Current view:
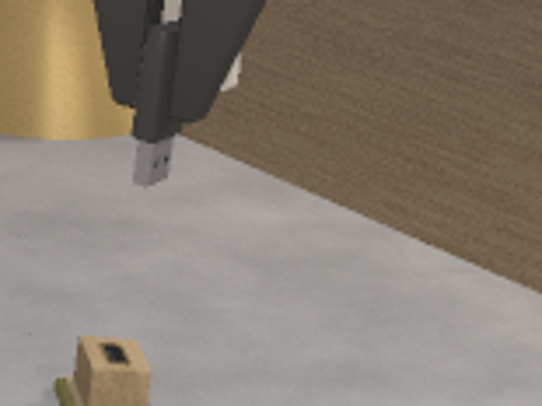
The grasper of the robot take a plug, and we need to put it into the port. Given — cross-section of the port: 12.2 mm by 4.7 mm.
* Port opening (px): (114, 353)
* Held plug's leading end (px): (150, 180)
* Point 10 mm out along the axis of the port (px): (119, 318)
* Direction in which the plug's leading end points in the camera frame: [-0.18, 0.86, 0.48]
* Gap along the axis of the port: 47.4 mm
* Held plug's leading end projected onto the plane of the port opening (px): (125, 353)
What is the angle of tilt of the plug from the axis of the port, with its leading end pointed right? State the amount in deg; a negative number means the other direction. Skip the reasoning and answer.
0
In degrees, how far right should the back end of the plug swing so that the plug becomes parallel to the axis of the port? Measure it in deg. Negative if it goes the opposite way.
0
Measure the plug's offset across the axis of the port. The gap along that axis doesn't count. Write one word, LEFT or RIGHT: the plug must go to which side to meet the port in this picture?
LEFT
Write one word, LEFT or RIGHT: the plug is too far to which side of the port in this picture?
RIGHT
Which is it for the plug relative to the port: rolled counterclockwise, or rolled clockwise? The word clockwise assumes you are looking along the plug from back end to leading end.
Clockwise
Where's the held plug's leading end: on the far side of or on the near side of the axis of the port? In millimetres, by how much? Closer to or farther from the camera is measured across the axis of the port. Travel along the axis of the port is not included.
Can't tell exactly from this view: probably between 0.0 mm and 11.0 mm to the far side. I'd look again from closer, or from another side.
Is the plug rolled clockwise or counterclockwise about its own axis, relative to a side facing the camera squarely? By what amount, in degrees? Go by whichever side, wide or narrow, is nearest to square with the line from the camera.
Can't tell exactly from this view: somewhere between 45° clockwise and 10° clockwise. A closer look or another angle would help.
